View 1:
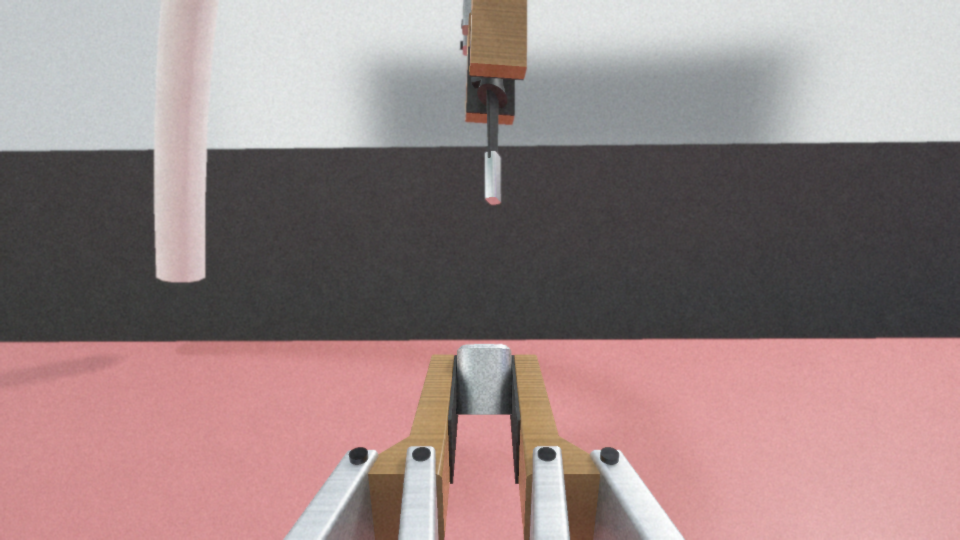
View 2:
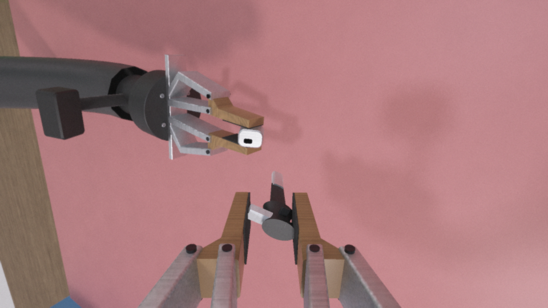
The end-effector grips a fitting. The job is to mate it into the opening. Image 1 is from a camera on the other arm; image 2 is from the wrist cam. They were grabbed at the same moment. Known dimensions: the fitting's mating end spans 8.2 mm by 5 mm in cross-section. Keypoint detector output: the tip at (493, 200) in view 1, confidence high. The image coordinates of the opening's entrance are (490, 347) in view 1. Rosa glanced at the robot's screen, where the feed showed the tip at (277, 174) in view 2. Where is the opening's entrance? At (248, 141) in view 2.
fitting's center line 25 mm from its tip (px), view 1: (492, 146)
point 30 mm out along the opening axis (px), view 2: (245, 152)
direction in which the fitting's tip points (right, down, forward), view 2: [-0.01, -0.39, 0.92]
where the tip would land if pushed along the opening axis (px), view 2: (276, 145)
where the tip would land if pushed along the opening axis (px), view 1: (493, 356)
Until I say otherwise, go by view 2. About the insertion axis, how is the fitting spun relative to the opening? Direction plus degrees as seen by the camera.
CW 22°
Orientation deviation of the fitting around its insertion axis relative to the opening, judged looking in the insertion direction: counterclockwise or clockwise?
clockwise
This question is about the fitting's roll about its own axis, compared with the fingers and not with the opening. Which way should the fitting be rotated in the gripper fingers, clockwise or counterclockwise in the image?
Counterclockwise
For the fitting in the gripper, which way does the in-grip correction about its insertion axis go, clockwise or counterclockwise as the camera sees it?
counterclockwise
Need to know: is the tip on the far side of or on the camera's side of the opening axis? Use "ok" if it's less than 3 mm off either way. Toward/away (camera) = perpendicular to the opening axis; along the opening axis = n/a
ok
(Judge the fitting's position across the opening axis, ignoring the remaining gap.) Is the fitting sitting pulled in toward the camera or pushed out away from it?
Pushed out away from the camera, 1 mm.
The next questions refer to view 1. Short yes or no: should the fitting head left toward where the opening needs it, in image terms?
Yes
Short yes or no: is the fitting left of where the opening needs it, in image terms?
No
